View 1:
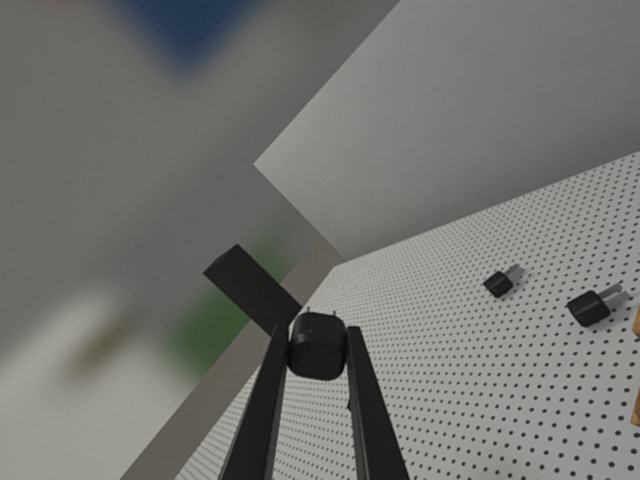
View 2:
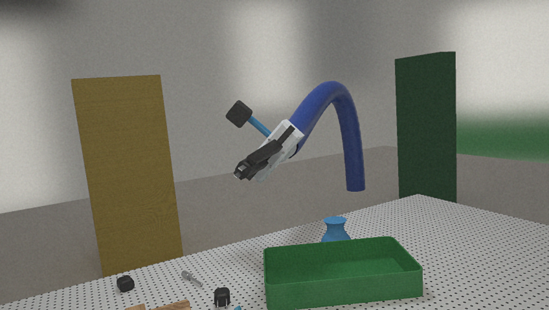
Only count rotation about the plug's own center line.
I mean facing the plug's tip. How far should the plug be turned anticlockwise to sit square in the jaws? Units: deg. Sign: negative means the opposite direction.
-8

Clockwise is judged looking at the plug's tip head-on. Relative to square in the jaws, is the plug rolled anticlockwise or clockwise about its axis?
anticlockwise
